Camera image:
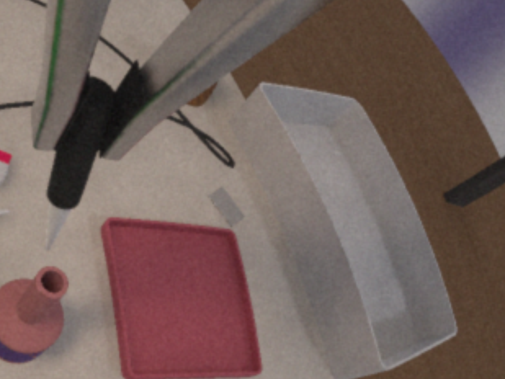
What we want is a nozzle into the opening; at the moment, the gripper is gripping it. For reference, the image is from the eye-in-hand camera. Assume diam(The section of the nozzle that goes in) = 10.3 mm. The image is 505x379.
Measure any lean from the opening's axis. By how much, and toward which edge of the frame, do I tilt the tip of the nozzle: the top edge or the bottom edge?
2.7° toward the top edge
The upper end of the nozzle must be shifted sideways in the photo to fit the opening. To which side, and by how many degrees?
Right, 6.3°
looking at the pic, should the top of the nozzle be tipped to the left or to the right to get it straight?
right
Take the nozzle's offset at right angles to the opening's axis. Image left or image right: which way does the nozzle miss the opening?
Image left
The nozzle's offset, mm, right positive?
-3 mm
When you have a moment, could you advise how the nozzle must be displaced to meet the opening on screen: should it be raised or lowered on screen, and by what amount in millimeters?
Lowered, 13 mm
